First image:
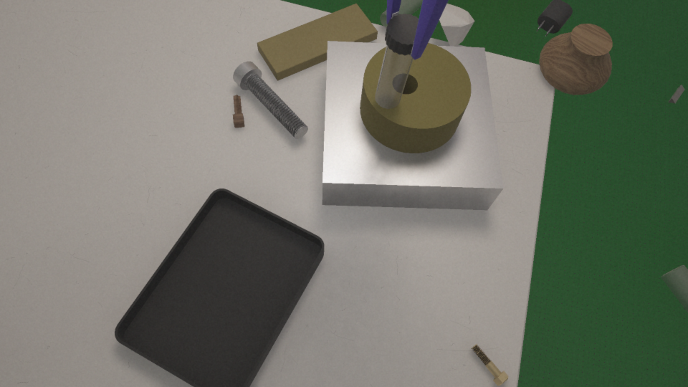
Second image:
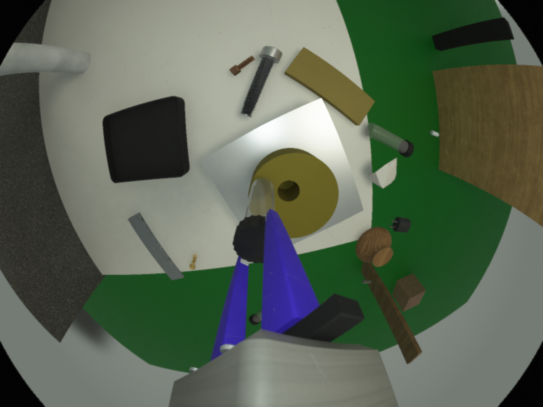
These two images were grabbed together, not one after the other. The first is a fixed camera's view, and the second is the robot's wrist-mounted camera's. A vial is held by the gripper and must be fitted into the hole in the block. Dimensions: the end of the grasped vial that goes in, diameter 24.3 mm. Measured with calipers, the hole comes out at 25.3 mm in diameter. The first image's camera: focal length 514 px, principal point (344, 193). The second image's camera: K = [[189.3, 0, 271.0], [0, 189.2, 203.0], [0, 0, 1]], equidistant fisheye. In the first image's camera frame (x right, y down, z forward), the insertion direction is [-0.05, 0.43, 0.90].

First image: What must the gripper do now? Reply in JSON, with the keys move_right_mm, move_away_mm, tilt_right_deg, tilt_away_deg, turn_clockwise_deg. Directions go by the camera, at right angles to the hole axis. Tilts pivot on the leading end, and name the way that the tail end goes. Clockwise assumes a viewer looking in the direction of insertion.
{"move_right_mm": 13.3, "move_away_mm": 26.4, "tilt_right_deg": -2, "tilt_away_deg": 2, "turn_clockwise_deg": 0}
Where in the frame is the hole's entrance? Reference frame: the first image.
(405, 83)
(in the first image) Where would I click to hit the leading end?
(387, 98)
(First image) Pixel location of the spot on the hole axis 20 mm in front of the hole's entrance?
(408, 70)
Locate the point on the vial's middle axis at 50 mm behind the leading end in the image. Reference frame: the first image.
(396, 65)
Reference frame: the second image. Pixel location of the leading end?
(262, 188)
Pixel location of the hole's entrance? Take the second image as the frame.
(288, 191)
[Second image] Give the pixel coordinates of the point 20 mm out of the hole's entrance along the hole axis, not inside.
(290, 197)
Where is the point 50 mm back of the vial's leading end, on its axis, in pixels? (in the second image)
(260, 210)
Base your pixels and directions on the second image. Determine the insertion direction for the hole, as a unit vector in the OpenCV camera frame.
[-0.03, -0.40, 0.92]
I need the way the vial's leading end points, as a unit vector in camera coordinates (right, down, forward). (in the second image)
[0.00, -0.44, 0.90]
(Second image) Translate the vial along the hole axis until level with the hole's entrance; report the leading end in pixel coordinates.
(262, 186)
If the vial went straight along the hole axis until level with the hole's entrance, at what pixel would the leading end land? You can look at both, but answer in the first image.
(386, 102)
